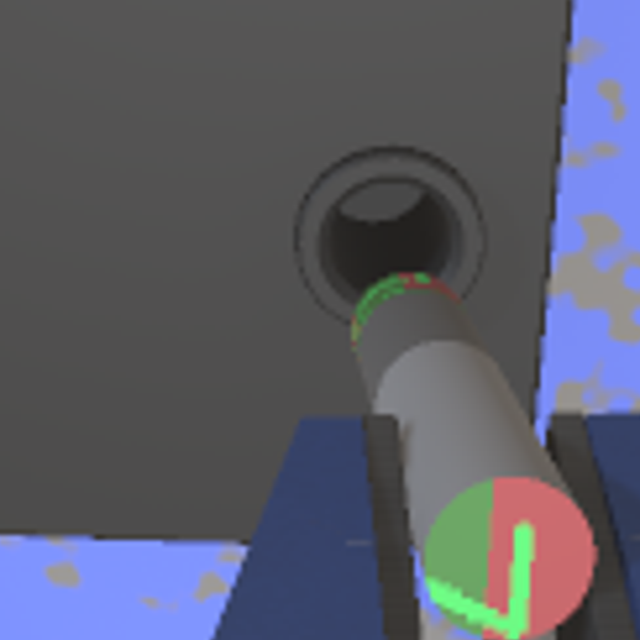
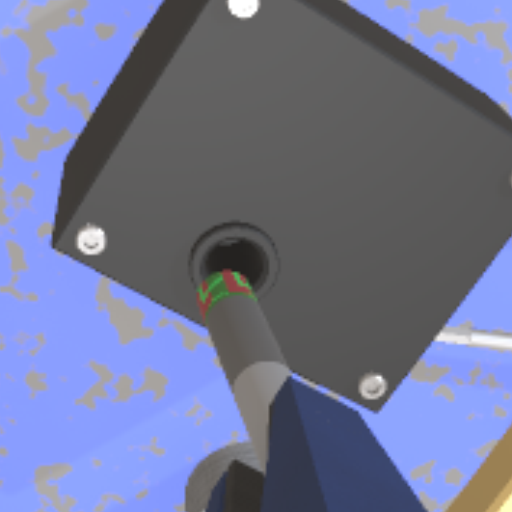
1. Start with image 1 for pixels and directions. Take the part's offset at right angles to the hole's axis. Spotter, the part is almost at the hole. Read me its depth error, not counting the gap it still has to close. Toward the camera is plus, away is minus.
-3.1 mm
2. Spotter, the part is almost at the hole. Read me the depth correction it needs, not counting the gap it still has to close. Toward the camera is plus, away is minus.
+3.1 mm
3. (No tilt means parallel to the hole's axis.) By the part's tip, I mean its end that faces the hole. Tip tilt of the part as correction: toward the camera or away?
As correction, the tip should be tilted 9.4° toward the camera.
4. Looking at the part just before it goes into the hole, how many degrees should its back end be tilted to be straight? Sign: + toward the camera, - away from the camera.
-9.4°
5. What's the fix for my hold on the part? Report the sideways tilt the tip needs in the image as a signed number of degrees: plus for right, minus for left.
2.5°
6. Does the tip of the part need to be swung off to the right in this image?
Yes.
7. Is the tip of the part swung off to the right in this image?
No.
